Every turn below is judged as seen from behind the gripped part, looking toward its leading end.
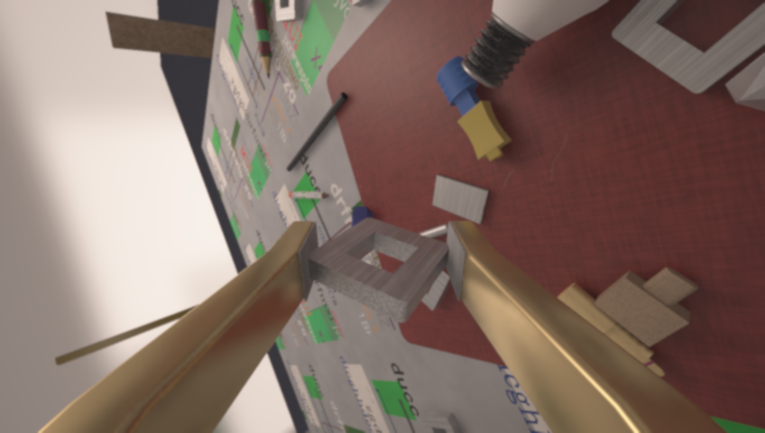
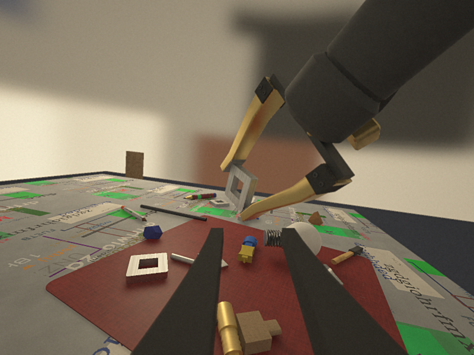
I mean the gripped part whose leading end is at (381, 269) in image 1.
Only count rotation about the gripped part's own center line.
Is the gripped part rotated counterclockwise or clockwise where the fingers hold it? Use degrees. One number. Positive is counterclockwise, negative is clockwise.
-31.2
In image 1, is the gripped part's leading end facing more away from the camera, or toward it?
away
